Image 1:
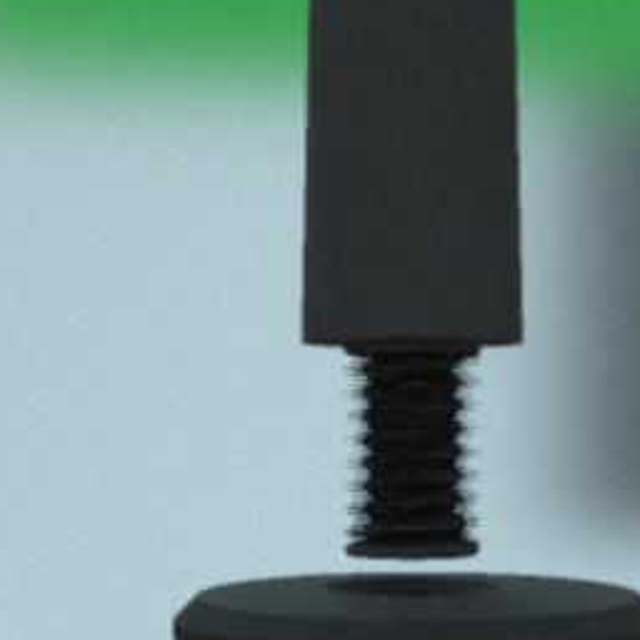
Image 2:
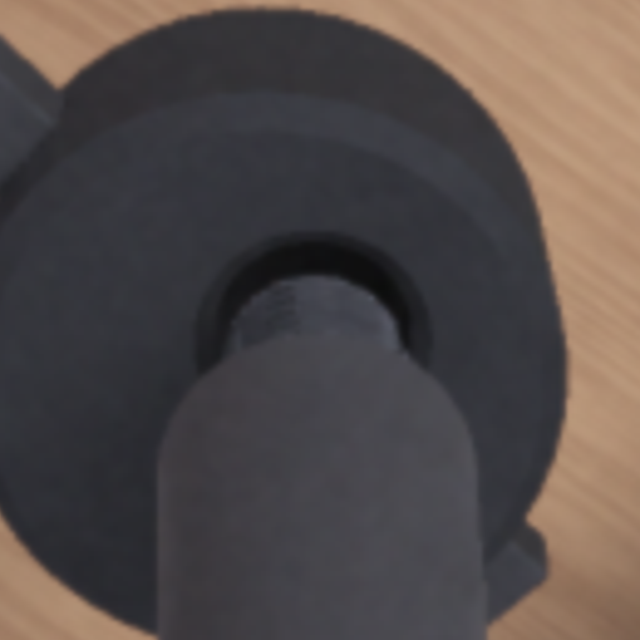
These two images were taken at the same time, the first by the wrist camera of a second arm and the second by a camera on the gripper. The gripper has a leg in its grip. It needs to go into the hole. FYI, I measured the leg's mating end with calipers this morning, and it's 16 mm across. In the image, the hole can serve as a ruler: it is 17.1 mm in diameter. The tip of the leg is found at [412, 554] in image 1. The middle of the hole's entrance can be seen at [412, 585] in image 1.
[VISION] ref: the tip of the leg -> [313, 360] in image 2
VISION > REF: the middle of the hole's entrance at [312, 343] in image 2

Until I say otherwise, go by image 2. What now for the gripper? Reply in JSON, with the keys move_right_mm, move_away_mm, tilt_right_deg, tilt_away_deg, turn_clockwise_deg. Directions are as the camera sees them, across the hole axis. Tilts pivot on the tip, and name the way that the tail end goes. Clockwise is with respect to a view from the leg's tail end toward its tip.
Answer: {"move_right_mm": 0.0, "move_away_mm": 0.0, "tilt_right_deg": 0, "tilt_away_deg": 0, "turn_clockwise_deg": 0}
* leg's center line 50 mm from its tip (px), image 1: [412, 93]
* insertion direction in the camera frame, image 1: [0.00, 0.99, 0.13]
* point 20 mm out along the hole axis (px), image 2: [315, 443]
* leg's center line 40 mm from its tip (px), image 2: [320, 582]
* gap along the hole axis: 0.0035 m
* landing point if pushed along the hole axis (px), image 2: [312, 343]
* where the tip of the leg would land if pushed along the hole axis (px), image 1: [412, 585]
